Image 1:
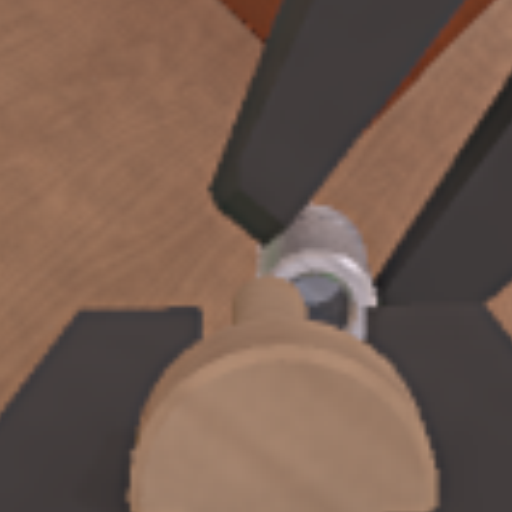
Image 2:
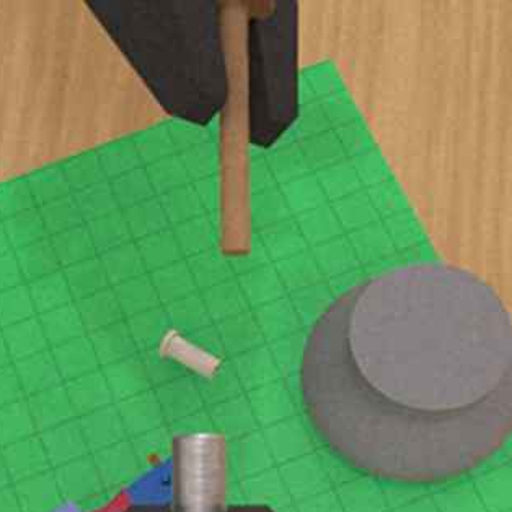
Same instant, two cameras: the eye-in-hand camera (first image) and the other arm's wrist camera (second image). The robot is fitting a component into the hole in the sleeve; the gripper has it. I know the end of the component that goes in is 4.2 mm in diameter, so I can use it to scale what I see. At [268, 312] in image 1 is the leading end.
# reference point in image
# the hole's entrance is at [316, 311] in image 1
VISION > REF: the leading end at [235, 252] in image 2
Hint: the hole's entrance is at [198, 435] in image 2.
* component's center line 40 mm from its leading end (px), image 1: [283, 489]
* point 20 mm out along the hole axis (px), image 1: [321, 370]
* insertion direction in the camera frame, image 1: [-0.01, -0.16, 0.99]
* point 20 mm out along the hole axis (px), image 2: [198, 296]
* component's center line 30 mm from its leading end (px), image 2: [232, 40]
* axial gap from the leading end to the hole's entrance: 26 mm
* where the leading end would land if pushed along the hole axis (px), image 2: [235, 434]
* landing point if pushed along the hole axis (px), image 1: [269, 243]
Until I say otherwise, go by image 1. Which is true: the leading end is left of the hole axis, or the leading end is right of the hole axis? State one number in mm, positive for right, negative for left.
-3
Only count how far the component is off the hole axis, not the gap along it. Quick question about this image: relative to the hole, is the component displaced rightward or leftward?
It's displaced leftward.
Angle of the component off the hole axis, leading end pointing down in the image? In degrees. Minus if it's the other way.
-0.2
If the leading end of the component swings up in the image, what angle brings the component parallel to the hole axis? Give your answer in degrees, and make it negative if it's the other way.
-0.2
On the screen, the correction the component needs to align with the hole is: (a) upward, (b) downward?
(b) downward
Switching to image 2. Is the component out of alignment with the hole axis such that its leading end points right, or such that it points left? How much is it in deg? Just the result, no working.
right, 0.9°
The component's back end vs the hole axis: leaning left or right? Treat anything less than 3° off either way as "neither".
neither
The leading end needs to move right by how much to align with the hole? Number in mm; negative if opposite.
-5
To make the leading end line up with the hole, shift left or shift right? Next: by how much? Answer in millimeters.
left, 5 mm
